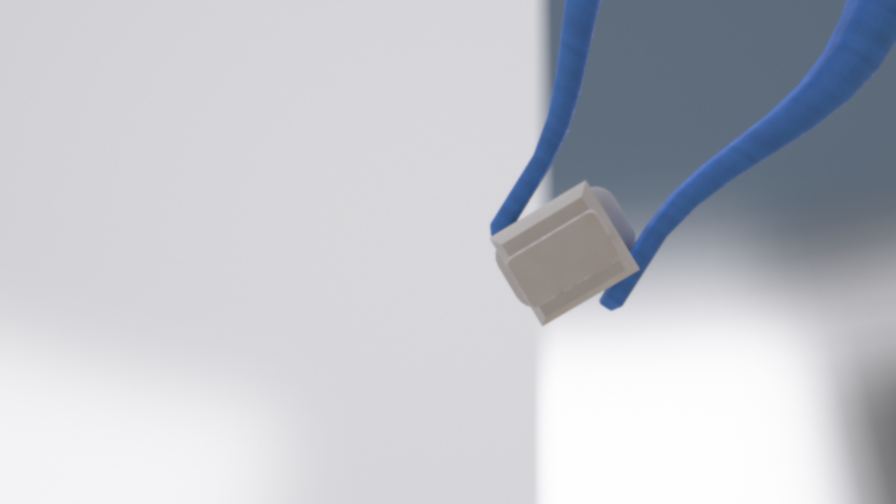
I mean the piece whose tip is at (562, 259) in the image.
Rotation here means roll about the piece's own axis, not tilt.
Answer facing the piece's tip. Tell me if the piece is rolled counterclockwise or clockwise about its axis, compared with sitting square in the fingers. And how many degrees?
27 deg clockwise
